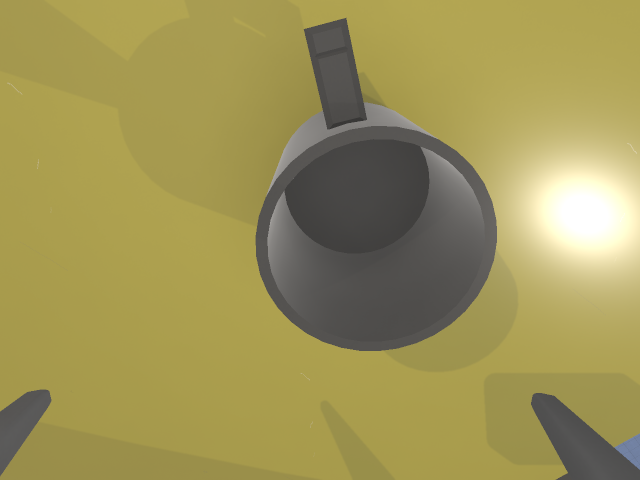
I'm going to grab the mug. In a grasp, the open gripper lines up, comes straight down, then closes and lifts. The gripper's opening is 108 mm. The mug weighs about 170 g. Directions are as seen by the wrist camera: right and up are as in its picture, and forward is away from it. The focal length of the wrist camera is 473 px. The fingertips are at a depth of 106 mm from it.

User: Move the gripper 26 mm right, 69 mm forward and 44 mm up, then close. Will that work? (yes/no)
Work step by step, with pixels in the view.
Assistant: Open fingertips: (227, 214) and (518, 217)
Their height above the table: 38 mm
Way in: clear.
The fingers overlap it by 39 mm from their tips.
Width at the pads: 69 mm
Once gripped, the pads press on it head-on.
Weight: about 170 g
Center of mass: (359, 190), 10 mm horizontally from the middle of where it's gripped
The pads can hold that.
Answer: yes

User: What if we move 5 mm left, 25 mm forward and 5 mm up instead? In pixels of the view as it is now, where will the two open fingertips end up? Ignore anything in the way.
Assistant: (83, 347) and (471, 350)

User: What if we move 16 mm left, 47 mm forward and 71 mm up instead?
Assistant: (82, 127) and (416, 131)

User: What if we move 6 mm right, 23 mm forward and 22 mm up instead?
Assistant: (121, 288) and (516, 291)

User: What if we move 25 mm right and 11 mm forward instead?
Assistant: (178, 381) and (612, 384)

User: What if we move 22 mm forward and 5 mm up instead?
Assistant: (97, 352) and (495, 355)

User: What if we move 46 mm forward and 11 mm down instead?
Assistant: (131, 383) and (468, 386)

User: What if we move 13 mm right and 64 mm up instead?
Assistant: (109, 111) and (590, 117)

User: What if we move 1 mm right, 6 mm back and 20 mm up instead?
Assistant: (40, 309) and (552, 313)
